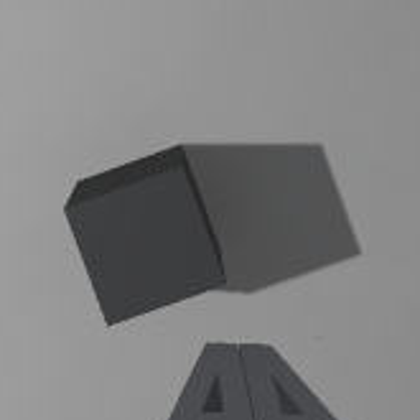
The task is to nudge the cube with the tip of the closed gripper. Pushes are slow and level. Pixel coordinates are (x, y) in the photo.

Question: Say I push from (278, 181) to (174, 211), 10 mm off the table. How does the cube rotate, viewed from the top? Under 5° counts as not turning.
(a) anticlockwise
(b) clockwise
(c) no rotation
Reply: c
